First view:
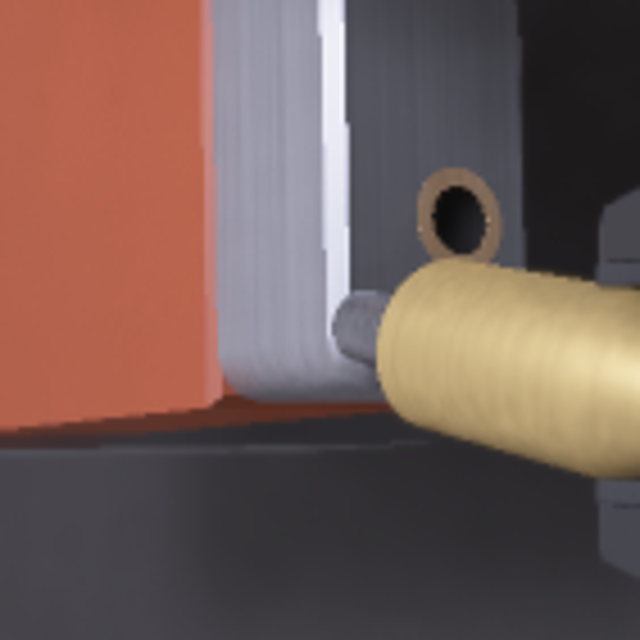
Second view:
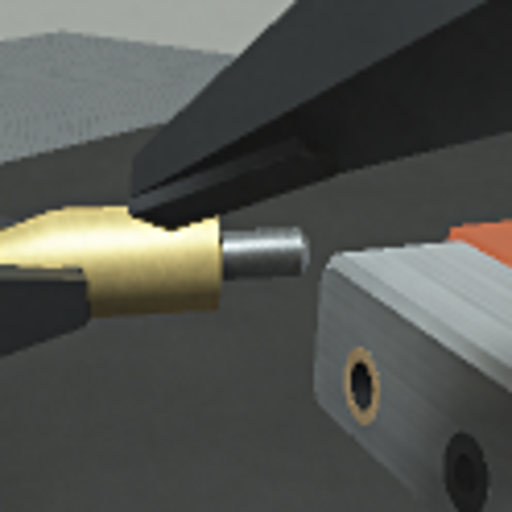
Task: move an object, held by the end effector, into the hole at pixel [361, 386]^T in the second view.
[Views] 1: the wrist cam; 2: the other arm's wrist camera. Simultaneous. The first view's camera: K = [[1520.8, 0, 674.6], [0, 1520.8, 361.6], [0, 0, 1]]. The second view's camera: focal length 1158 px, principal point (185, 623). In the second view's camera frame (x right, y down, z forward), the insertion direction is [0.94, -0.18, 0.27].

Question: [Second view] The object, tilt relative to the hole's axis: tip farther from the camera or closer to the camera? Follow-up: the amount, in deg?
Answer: closer, 13°

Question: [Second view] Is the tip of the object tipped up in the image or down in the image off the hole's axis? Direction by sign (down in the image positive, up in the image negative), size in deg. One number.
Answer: +3

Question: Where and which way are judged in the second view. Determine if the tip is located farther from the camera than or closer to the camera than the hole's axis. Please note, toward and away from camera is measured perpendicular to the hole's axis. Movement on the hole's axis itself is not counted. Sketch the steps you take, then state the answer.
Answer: The second view: tip at (305, 251), hole at (361, 386)
The first view: tip at (355, 323), hole at (459, 220)
Let g be the gap along the axis, d the offset away from the second view's camera, and s the offset downward in the second view
s ≈ -16.4 mm
In the second view it looks 4.9 mm out along the axis: 0.9 g + 0.44 d + 0.03 s = 4.9
In the first view it looks 6.0 mm across the axis (down is positive): 0.99 d - 0.12 s = 6.0
Solving: g = 4.0 mm, d = 4.1 mm
Answer: farther
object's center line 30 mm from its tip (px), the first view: (636, 387)
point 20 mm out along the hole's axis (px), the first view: (624, 184)
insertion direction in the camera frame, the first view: [-0.73, 0.08, 0.68]
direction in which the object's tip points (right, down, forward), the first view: [-0.74, -0.15, 0.66]
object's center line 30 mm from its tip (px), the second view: (53, 265)
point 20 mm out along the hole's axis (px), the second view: (205, 408)
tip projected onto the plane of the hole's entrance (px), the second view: (335, 248)
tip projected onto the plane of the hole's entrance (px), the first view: (325, 328)
